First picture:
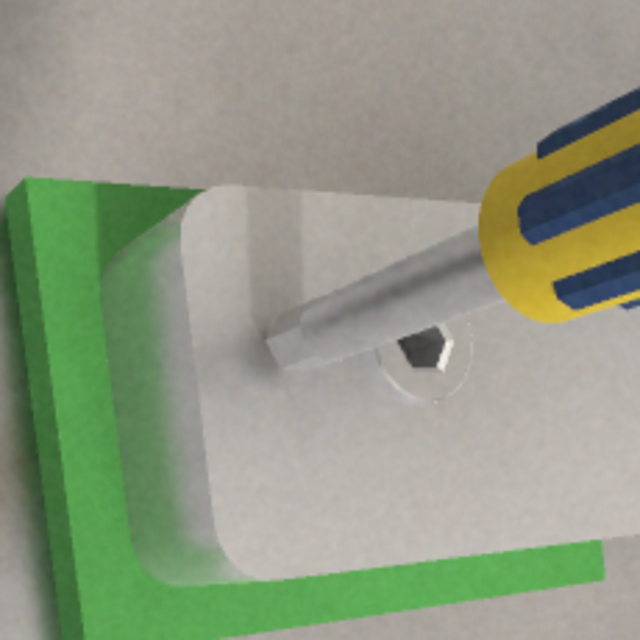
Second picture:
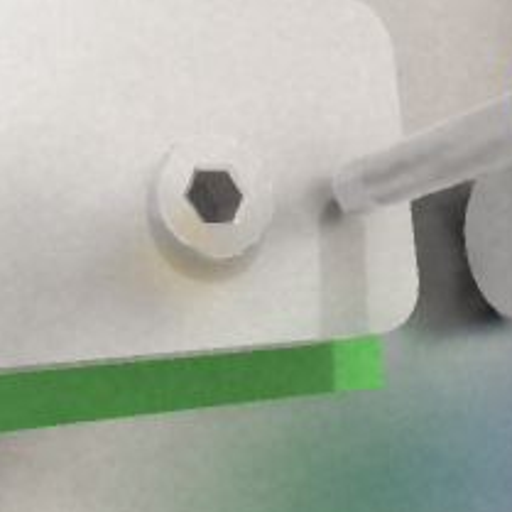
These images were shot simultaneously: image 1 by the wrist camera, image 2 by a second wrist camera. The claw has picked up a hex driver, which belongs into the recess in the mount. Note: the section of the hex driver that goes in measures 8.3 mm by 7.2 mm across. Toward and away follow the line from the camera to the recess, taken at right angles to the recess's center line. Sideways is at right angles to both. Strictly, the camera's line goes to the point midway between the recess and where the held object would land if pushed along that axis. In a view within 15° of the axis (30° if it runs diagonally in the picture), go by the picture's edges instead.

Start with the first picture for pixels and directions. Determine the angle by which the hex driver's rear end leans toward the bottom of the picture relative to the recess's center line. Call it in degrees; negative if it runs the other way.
0
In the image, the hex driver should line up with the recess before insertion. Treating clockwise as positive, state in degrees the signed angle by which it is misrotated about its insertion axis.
+6°
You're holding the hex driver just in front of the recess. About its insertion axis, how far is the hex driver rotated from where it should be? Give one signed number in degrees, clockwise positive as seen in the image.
+6°
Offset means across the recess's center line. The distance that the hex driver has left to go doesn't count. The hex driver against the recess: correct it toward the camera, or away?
away
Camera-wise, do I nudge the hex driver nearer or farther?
farther
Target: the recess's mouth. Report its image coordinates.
[425, 340]
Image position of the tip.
[291, 344]
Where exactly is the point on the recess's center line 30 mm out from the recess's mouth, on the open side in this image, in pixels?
[561, 293]
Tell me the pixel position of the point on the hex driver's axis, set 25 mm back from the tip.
[392, 303]
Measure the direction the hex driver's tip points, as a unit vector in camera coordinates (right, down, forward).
[-0.56, 0.01, 0.83]
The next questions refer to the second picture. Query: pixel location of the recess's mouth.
[217, 195]
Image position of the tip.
[353, 191]
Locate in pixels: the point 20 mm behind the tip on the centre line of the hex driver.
[422, 163]
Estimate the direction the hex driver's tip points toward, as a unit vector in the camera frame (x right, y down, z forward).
[-0.56, 0.01, 0.83]
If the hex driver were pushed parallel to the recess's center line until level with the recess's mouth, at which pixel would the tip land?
[352, 191]
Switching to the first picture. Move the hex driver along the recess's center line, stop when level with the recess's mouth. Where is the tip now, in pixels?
[290, 344]
